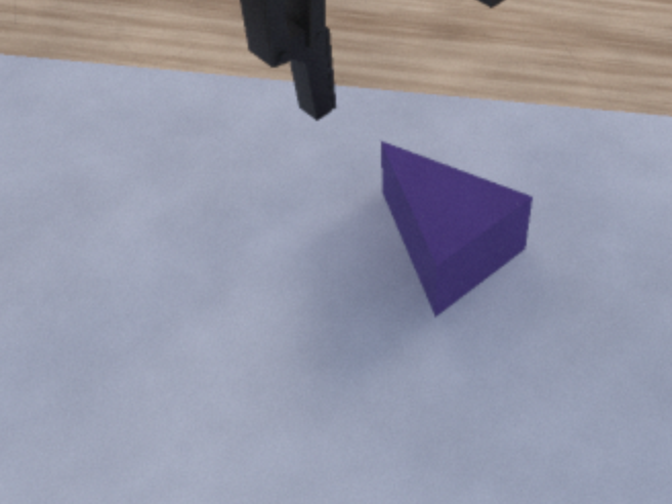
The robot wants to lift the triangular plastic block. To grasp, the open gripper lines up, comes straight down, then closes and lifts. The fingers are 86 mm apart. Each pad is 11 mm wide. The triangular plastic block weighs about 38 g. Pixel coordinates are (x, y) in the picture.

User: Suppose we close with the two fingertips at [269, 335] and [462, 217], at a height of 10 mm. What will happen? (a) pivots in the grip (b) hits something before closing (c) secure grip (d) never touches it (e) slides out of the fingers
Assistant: b
